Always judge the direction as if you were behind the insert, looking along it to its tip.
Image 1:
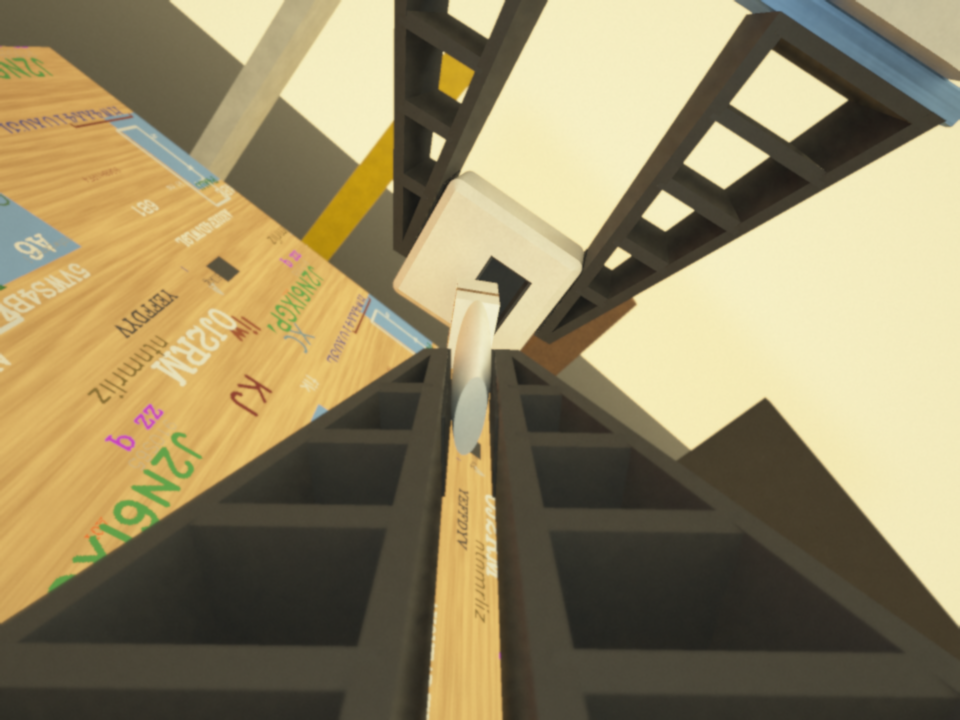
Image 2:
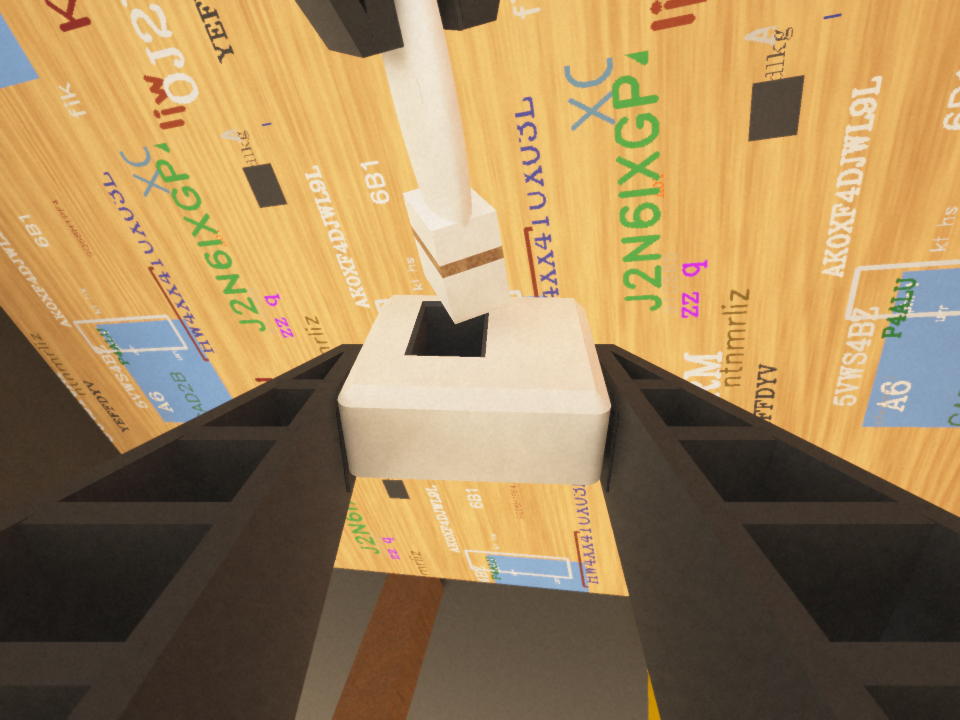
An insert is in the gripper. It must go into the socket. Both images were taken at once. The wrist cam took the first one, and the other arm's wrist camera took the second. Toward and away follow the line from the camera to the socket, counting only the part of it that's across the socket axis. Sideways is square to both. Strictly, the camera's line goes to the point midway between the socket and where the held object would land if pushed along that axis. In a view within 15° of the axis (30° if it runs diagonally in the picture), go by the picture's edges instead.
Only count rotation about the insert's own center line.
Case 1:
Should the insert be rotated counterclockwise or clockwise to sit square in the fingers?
Counterclockwise

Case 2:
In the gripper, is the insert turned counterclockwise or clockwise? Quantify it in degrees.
8° clockwise
